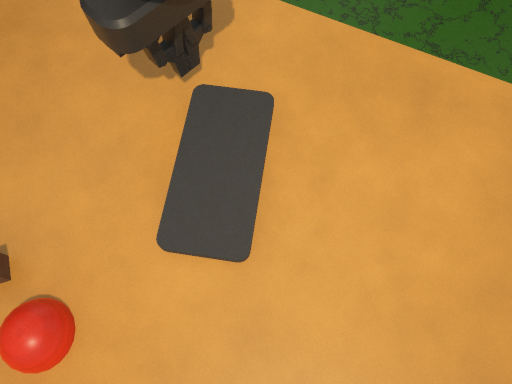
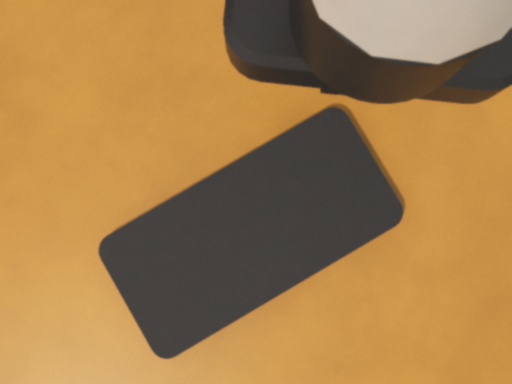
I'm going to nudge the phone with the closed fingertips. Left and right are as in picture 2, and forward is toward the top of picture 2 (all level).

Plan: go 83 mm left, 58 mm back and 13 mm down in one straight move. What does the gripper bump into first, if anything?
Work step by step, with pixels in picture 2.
Path of the gripper's tip: (342, 84) to (164, 212)
Height above the table: 28 mm to 15 mm
Nothing is in the way.
Answer: Nothing
